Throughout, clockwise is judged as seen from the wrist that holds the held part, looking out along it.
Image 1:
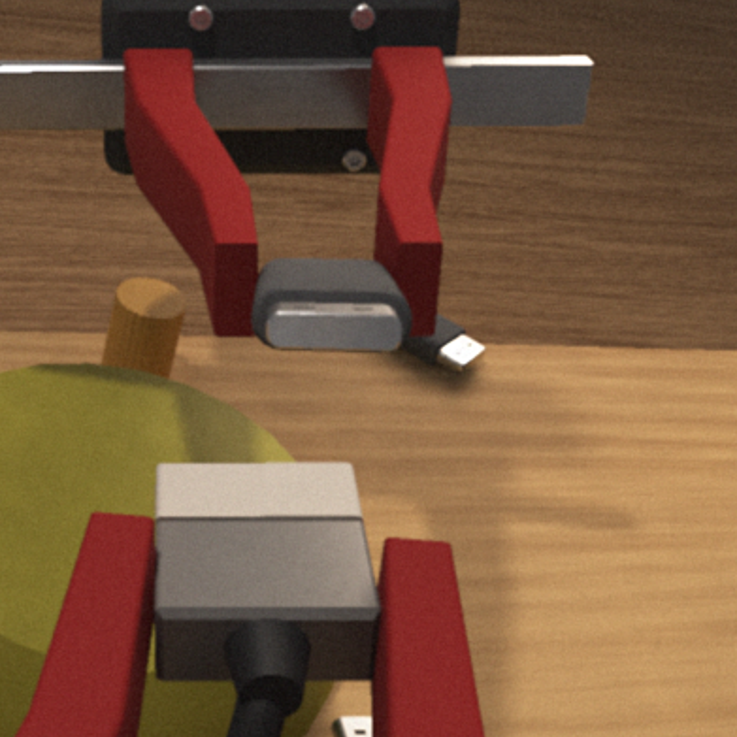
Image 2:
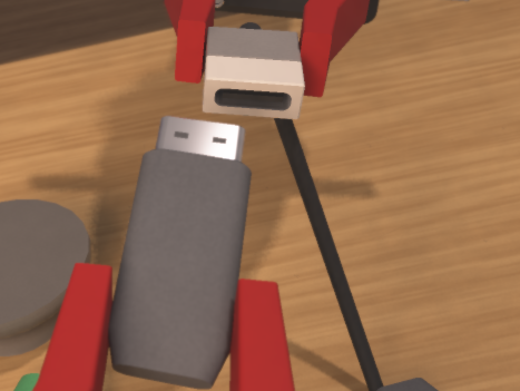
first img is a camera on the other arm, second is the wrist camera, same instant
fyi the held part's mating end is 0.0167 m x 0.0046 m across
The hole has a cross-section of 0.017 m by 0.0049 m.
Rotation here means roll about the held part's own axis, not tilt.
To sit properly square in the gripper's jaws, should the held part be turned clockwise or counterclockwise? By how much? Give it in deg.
1 deg clockwise
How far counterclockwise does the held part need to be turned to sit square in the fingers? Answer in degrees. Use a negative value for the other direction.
-1
